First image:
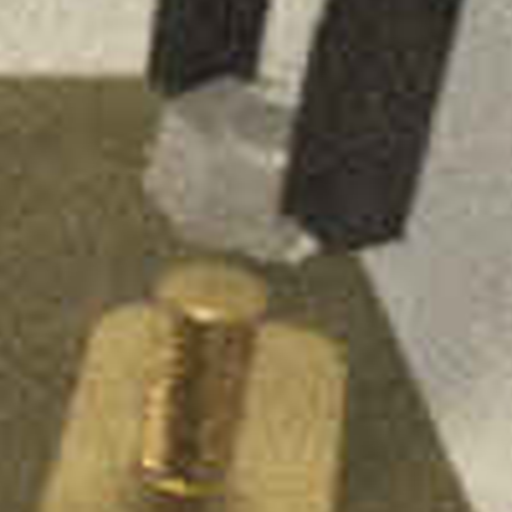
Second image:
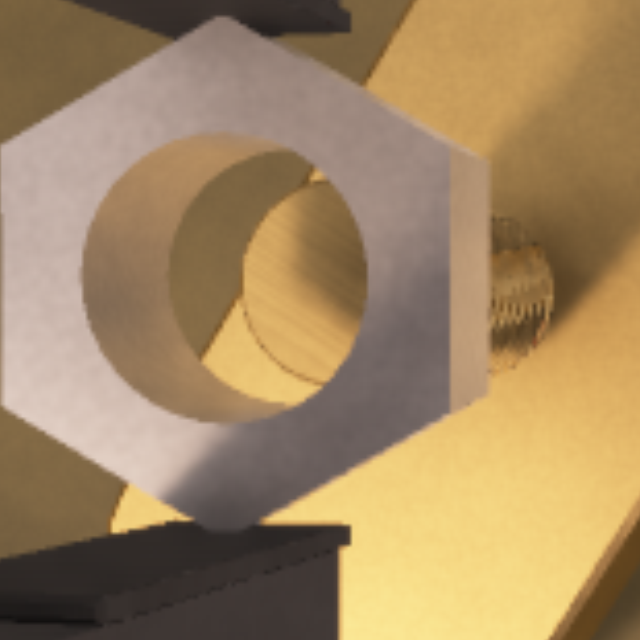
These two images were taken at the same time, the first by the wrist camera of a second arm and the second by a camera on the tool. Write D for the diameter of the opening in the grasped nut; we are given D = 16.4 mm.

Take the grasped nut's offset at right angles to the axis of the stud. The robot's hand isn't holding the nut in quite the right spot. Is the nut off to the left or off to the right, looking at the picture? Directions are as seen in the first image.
It's off to the right.
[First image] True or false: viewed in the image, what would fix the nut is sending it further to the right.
False
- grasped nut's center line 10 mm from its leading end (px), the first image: [264, 148]
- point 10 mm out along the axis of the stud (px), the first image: [224, 229]
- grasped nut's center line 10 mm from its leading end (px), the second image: [243, 278]
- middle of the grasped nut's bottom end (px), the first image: [242, 210]
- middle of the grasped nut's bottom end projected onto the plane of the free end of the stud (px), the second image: [366, 283]
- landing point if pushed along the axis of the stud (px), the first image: [228, 286]
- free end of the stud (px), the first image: [213, 288]
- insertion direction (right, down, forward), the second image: [0.21, 0.00, 0.98]
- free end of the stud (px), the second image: [335, 282]
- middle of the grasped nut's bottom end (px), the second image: [292, 277]
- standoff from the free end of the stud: 12.9 mm
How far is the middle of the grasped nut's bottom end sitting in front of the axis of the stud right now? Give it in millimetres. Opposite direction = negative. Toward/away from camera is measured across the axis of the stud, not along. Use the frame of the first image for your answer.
-1.1
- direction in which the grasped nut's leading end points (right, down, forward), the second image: [0.08, -0.04, 1.00]
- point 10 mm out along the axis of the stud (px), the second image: [277, 277]
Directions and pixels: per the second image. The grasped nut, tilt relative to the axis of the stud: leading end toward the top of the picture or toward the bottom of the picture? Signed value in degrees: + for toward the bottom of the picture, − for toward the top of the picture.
-1.9
